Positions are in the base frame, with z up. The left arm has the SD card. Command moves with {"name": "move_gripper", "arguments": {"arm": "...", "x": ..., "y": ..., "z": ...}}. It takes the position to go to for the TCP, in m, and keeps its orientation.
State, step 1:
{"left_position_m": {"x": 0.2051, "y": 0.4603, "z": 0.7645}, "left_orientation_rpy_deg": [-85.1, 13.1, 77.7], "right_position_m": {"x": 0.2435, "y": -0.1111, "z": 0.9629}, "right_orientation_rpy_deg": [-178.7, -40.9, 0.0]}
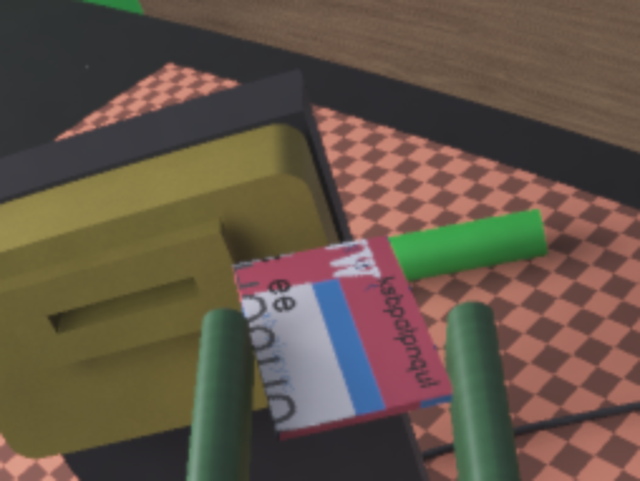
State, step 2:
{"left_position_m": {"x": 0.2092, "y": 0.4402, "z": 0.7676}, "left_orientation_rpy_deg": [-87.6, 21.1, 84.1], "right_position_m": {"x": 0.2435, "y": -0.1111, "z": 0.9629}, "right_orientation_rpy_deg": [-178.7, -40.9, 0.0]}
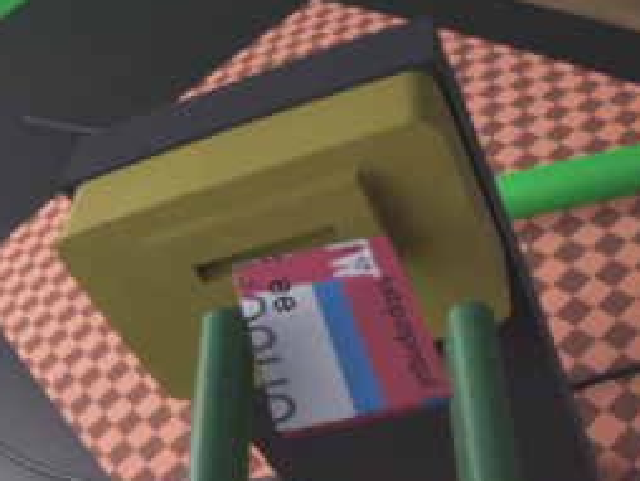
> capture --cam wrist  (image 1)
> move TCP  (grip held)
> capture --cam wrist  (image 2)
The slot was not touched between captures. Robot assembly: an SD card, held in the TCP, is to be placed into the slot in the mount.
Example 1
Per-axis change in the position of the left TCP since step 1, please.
{"x": 0.0041, "y": -0.0201, "z": 0.0031}

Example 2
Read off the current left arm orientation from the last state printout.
[-87.6, 21.1, 84.1]
